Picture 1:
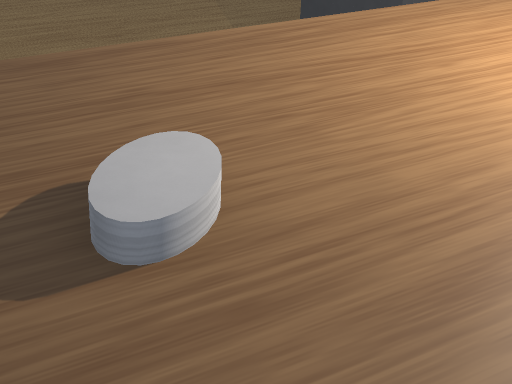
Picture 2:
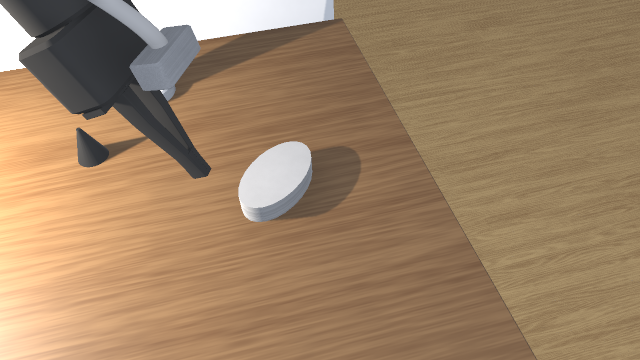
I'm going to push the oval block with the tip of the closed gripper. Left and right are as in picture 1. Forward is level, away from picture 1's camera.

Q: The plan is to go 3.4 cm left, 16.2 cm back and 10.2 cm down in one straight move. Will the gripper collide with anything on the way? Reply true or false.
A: true
